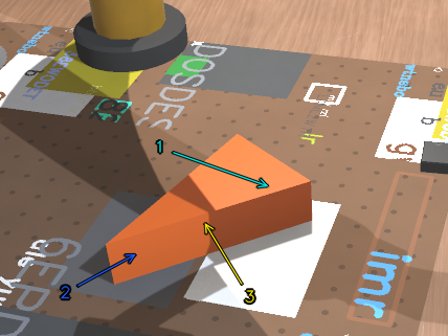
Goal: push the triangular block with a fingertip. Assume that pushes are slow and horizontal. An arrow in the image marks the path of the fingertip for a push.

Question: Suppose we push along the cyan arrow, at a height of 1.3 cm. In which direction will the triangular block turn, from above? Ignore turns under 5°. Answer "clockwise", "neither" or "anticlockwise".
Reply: clockwise
